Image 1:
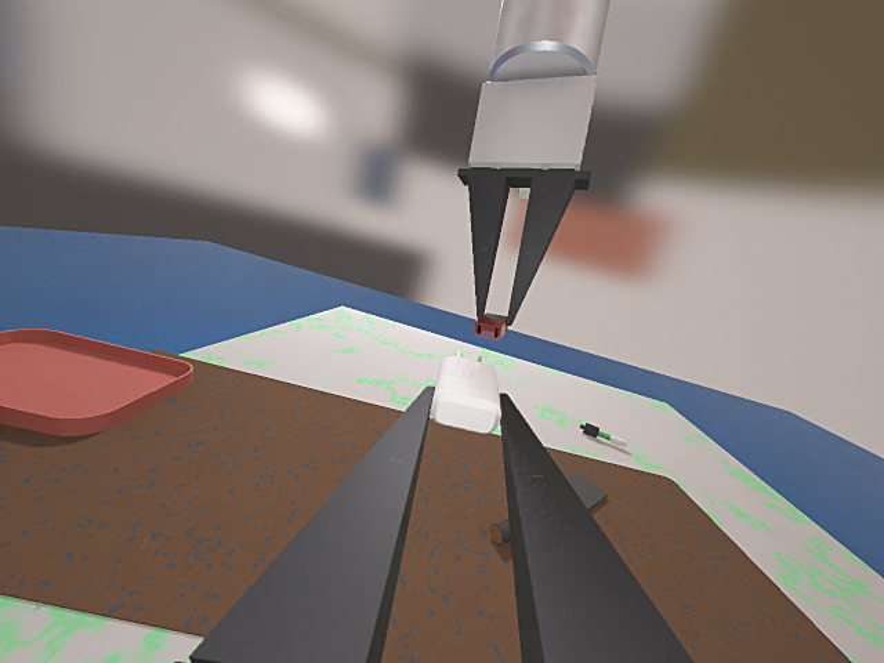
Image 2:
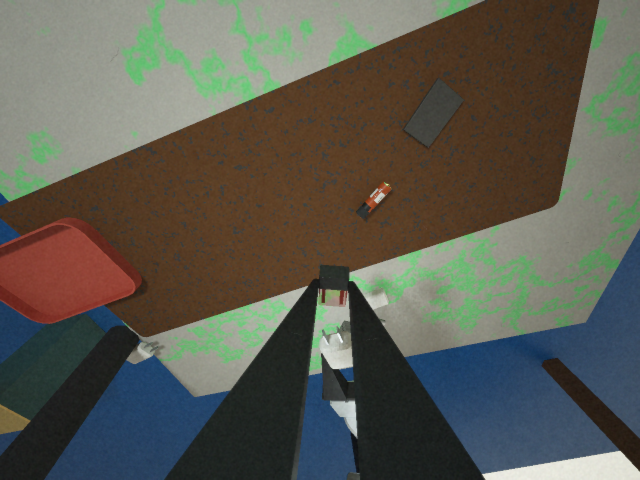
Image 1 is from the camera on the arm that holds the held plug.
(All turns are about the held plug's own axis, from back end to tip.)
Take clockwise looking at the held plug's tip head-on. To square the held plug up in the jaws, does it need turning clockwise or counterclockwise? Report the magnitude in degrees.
8° clockwise
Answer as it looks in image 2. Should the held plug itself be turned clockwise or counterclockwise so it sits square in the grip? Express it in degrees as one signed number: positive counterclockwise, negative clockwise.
-8
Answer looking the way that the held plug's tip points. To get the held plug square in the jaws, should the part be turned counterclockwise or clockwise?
Counterclockwise
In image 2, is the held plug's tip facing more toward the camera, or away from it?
Toward
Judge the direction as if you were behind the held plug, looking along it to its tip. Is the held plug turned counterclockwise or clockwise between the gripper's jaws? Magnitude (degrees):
8° clockwise
